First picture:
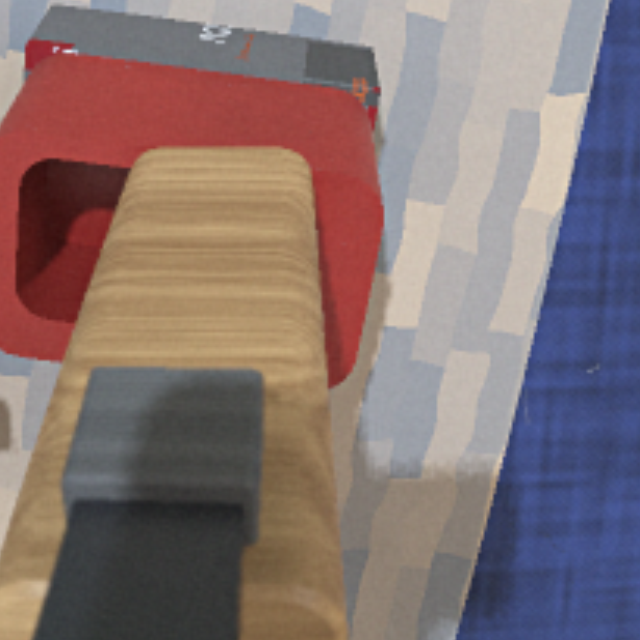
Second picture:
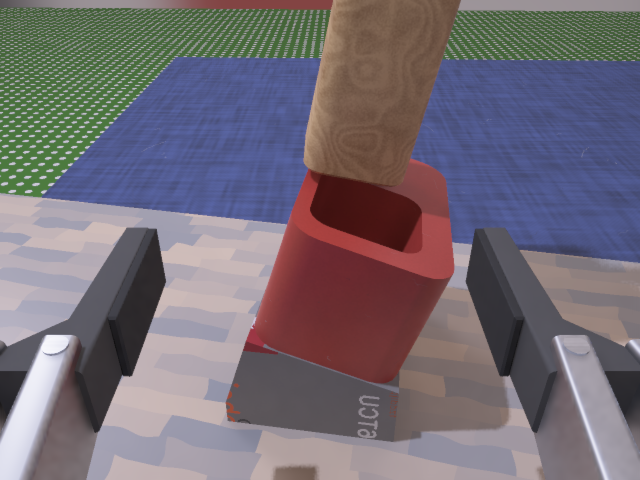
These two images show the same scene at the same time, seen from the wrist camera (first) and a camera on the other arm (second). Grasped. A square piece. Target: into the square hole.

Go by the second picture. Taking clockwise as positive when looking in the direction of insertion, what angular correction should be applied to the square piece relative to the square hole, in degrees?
8°
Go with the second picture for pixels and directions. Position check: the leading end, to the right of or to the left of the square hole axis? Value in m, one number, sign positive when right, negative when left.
-0.0123
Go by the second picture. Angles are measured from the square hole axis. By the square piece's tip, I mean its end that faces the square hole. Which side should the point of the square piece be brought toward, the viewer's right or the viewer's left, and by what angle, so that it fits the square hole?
The viewer's left, 6°
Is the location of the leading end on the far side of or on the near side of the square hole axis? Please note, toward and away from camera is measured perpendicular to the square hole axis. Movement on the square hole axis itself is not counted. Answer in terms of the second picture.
far side
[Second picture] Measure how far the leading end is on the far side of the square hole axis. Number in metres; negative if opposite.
0.0221
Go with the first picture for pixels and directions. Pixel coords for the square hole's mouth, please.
(107, 249)
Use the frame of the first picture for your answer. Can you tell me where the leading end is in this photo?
(221, 231)
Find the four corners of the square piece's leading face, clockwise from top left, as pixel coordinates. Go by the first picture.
(135, 151), (306, 151), (304, 306), (142, 306)
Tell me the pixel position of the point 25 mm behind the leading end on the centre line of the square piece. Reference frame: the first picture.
(215, 282)
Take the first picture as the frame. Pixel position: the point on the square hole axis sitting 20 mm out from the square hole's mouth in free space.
(93, 298)
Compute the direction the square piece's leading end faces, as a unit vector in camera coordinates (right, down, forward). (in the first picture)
[-0.06, -0.36, 0.93]
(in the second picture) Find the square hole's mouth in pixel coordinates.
(369, 209)
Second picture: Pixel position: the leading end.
(351, 159)
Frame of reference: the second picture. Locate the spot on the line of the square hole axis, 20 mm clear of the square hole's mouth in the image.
(390, 158)
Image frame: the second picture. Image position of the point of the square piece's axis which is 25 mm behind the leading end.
(368, 94)
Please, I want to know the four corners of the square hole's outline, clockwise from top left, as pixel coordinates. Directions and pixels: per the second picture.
(323, 167), (421, 202), (422, 259), (306, 218)
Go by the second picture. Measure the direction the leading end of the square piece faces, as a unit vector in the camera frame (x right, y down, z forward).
[-0.20, 0.82, 0.54]
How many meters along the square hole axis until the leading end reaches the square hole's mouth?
0.0051 m
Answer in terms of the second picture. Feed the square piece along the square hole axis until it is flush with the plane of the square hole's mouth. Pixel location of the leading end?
(347, 171)
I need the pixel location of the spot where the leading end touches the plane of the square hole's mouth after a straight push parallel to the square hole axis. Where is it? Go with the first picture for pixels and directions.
(223, 219)
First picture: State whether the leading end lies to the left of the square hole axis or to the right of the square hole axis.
right
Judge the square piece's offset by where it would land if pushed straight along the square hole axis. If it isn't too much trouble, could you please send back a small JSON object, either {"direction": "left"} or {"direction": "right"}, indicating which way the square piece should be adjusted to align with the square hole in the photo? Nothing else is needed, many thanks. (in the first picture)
{"direction": "left"}
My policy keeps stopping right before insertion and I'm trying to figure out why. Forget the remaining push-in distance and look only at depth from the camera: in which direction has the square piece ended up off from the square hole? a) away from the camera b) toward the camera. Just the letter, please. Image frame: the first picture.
b
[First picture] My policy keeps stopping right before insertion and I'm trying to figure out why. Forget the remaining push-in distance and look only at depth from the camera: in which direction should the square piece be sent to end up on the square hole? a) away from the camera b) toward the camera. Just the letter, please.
a
